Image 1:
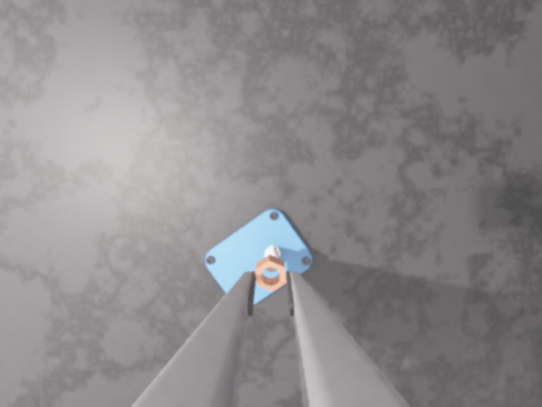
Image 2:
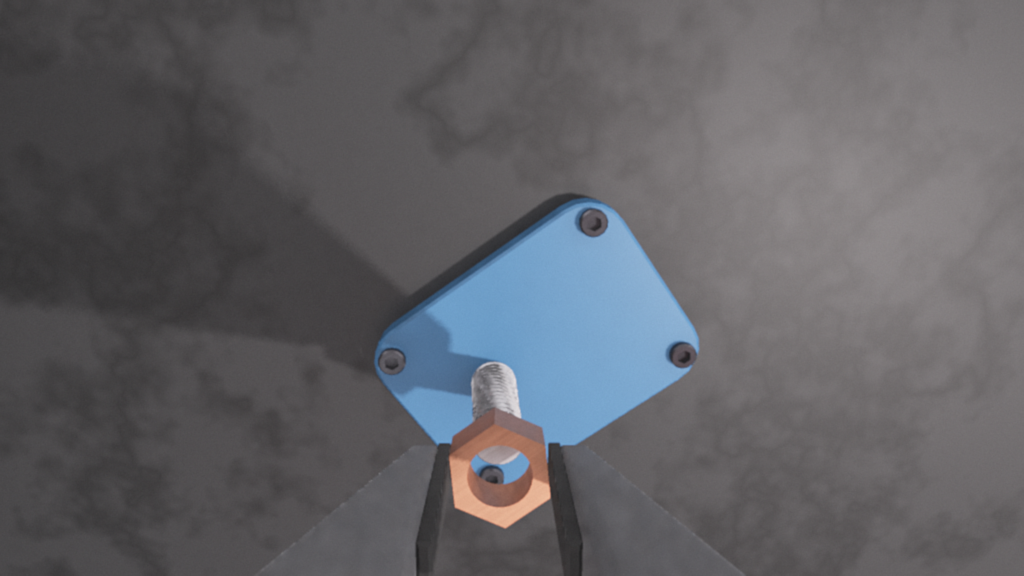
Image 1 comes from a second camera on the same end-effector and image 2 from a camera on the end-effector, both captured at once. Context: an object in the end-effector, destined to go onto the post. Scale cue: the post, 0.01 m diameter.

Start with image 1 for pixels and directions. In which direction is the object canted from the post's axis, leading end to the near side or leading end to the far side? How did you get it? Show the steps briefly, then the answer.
If it were straight, the object would be seen about 19° from end-on
It's seen about 28° from end-on
Its rear end leans 28 - 19 = 9° to the far side, so its leading end points to the near side
Answer: near side
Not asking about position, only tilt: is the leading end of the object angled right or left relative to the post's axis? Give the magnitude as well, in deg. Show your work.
Leading end at (270, 269)
10 mm back along its center line: (270, 277)
If it were straight, that would be at (270, 275)
The difference has a component of 1.2 px right
At about 1.87 px/mm, that's 1.2 / 1.87 = 0.6 mm
Its rear end leans asin(0.6 / 10) = 3° that way, so its leading end points left
Answer: left, 3°
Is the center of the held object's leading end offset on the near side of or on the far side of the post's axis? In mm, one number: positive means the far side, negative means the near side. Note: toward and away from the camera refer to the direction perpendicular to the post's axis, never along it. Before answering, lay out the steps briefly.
Image 1: leading end at (270, 269), post at (271, 264)
Image 2: leading end at (500, 455), post at (498, 443)
Let g be the gap along the axis, d the offset away from image 1's camera, and s the offset to the right in image 1
s ≈ 0.1 mm
In image 1 it looks 2.6 mm out along the axis: 0.3 g + 0.95 d = 2.6
In image 2 it looks 2.1 mm out along the axis: 0.53 g - 0.83 d - 0.17 s = 2.1
Solving: g = 5.5 mm, d = 1.0 mm
Answer: 1.0
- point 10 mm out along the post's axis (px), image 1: (270, 270)
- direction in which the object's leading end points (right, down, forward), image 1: [0.00, -0.25, 0.97]
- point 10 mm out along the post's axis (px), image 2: (500, 474)
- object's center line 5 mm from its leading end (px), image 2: (500, 467)
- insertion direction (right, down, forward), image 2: [-0.06, -0.31, 0.95]
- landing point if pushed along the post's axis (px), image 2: (498, 439)
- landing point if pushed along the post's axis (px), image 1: (271, 265)
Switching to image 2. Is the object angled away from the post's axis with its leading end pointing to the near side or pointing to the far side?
far side
